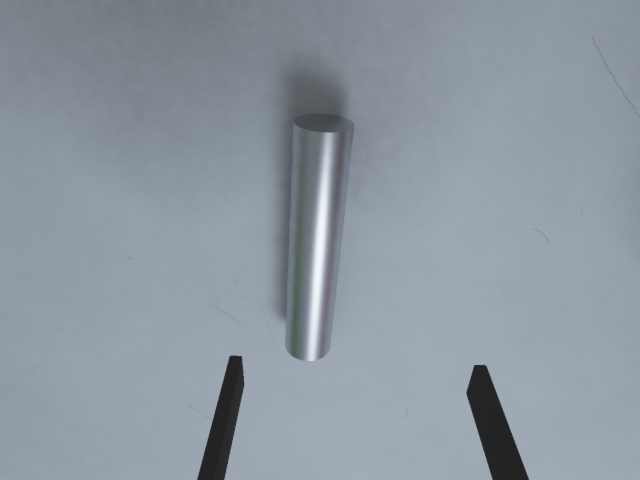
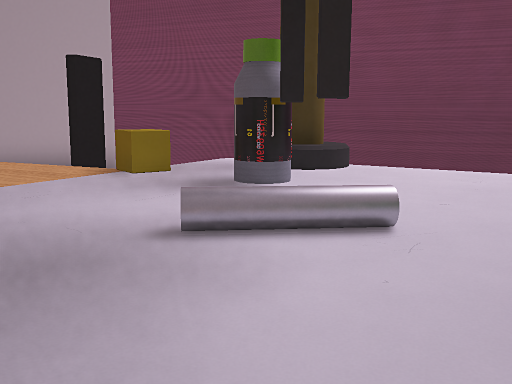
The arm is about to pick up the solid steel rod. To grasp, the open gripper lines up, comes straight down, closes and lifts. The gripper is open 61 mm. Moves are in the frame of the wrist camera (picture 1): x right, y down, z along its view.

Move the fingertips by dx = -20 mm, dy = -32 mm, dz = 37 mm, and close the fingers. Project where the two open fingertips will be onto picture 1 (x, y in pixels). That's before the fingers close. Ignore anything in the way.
(206, 249) and (379, 255)

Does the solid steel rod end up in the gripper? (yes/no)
yes

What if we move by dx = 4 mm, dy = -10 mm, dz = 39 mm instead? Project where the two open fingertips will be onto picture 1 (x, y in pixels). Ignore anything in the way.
(274, 309) and (446, 316)

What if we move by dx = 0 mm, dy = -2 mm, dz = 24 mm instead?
(255, 343) and (445, 350)

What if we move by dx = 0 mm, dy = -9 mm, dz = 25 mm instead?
(256, 319) and (444, 326)

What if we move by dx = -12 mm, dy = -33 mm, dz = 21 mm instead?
(217, 245) and (410, 252)
